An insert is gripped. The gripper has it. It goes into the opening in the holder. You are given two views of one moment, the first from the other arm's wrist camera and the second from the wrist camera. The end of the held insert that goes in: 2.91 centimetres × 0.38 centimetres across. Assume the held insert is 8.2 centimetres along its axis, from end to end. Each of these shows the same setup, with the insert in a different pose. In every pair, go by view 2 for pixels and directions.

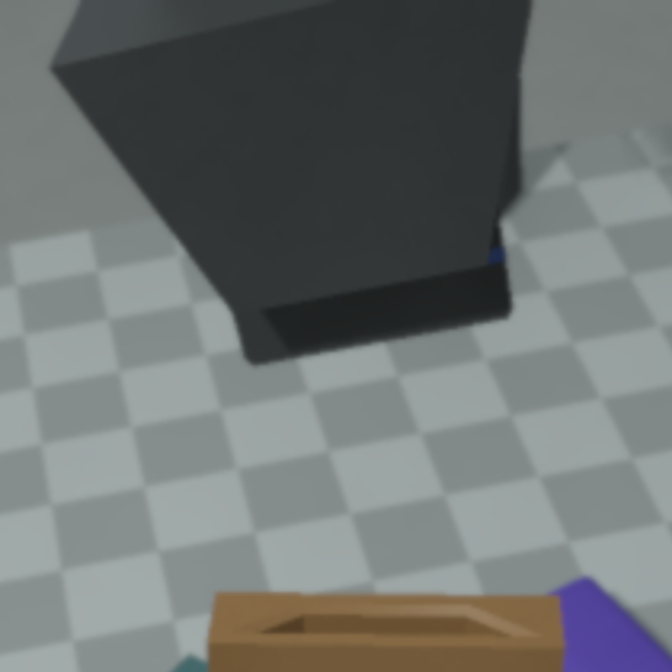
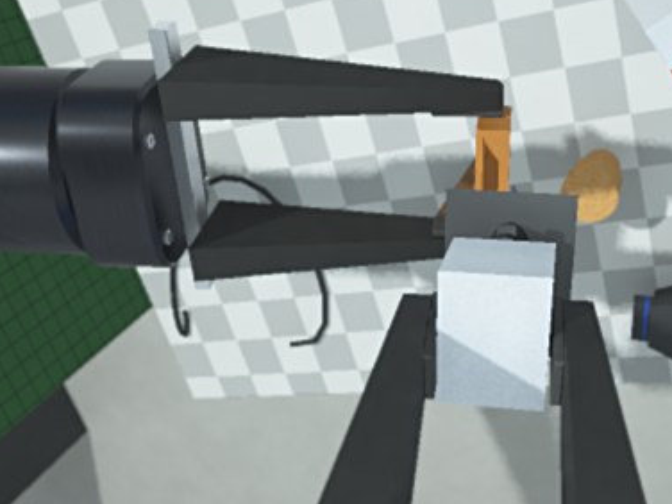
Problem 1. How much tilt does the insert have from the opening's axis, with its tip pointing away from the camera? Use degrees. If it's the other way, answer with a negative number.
11

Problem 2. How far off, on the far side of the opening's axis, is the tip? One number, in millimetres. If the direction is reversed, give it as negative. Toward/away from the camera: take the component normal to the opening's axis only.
-1.3

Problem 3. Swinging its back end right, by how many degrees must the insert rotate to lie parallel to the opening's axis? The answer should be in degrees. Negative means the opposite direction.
4
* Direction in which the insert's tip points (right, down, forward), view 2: [0.16, -0.36, 0.92]

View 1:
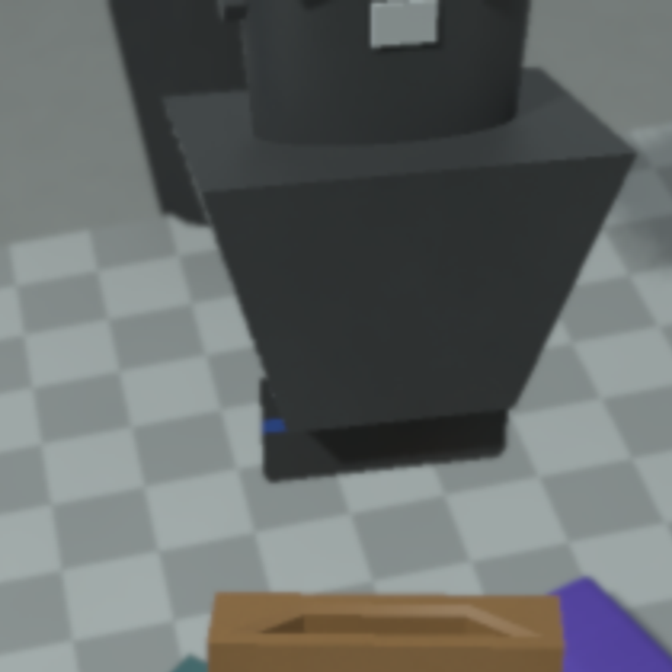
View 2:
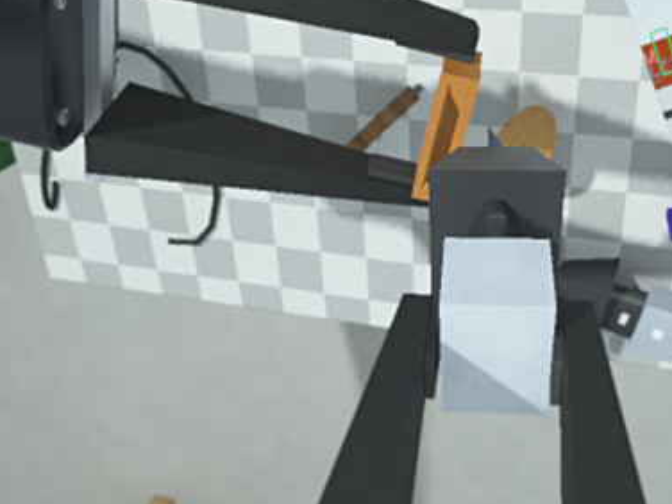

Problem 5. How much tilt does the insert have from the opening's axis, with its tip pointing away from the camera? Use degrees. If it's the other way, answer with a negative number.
0

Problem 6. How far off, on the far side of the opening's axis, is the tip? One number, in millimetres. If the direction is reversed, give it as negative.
1.9

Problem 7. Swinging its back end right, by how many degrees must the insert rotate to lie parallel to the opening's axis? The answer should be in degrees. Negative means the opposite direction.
-1
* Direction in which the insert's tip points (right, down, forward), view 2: [0.06, -0.61, 0.79]

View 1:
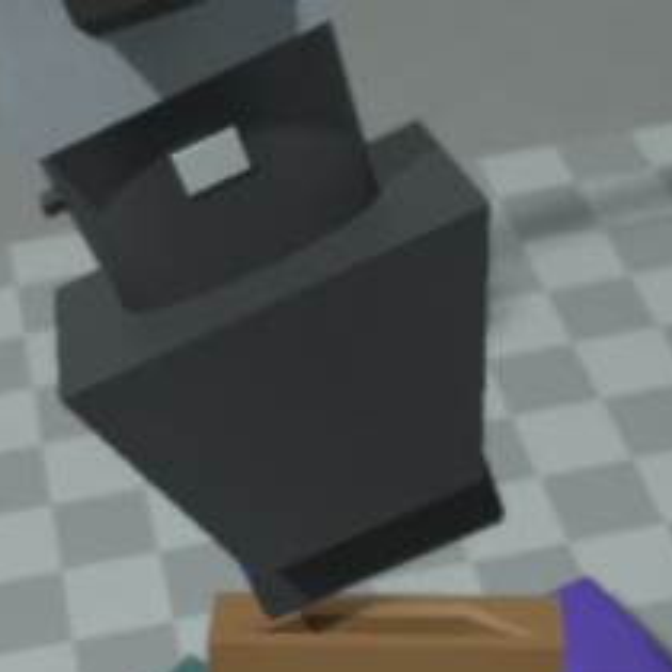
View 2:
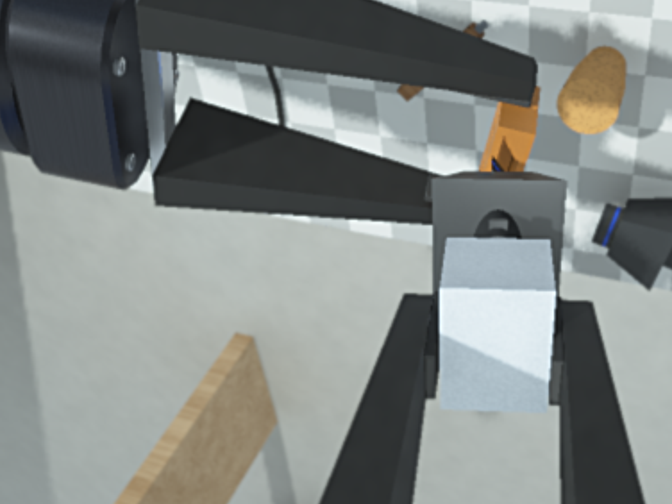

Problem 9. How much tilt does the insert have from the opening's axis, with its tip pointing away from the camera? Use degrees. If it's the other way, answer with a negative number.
20

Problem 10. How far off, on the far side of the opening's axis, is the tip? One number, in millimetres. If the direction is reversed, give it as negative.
-0.1

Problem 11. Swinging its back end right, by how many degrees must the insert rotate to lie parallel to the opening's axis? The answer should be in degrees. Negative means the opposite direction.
-3
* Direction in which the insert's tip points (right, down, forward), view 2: [0.08, -0.50, 0.87]
